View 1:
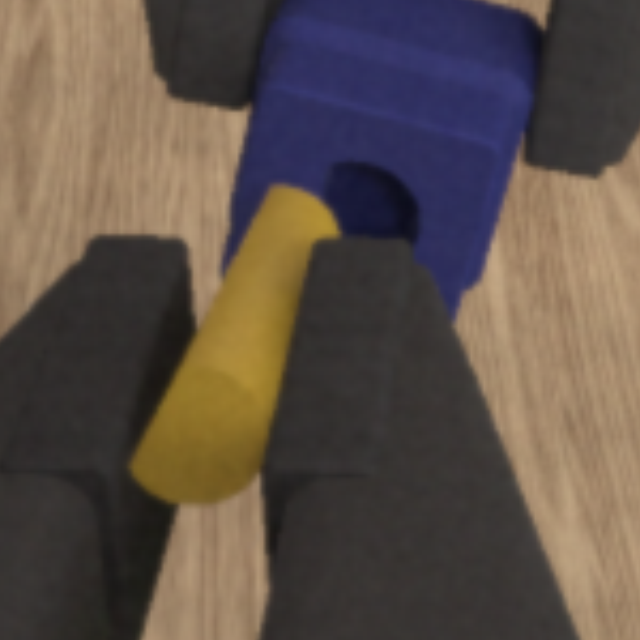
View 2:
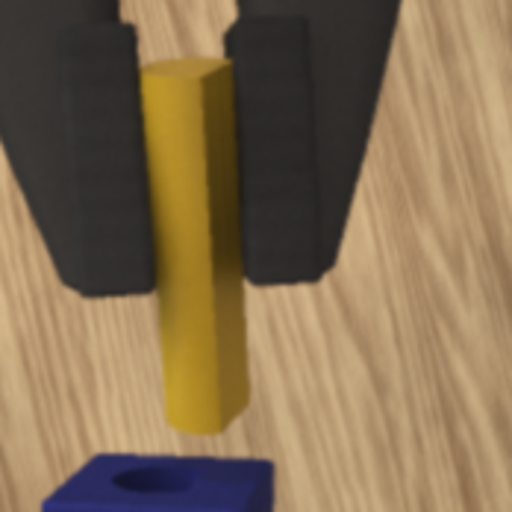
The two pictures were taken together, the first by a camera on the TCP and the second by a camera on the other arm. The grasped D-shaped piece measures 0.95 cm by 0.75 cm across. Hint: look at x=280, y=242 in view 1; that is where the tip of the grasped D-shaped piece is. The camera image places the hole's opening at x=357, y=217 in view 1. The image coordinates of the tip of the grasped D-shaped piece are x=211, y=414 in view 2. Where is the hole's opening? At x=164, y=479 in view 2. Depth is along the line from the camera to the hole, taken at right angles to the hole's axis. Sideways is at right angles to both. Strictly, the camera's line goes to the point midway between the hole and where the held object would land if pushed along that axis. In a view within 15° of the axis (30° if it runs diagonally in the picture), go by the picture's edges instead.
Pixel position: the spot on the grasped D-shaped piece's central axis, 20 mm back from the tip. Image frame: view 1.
x=237, y=337
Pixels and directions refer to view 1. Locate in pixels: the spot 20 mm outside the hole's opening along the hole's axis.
x=310, y=355
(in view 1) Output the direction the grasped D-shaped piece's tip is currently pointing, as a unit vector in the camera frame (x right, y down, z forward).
[0.00, -0.20, 0.98]
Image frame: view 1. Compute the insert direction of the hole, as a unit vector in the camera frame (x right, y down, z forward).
[0.07, -0.40, 0.91]
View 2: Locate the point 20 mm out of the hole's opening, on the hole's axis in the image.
x=163, y=290
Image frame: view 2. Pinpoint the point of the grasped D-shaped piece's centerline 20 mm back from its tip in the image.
x=200, y=231
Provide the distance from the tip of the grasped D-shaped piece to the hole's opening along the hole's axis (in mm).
7.2
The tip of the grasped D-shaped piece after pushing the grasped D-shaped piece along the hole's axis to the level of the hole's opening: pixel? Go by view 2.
x=212, y=482
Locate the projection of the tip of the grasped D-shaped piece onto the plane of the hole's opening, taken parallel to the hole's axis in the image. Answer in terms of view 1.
x=298, y=196
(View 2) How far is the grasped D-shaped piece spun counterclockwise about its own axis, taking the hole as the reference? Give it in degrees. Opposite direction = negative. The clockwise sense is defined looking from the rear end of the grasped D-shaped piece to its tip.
-13
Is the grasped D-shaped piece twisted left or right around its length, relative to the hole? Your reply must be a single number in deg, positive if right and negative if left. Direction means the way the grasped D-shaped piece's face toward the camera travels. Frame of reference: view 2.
-13
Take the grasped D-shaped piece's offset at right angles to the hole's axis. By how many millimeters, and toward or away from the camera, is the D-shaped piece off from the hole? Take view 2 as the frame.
1.6 mm toward the camera.
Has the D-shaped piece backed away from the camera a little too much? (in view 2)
No
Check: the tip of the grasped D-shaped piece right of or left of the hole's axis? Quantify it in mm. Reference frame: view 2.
5.0 mm right
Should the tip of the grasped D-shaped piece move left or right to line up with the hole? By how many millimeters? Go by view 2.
5.0 mm left
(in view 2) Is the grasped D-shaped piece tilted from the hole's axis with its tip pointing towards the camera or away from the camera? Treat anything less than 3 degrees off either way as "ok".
away
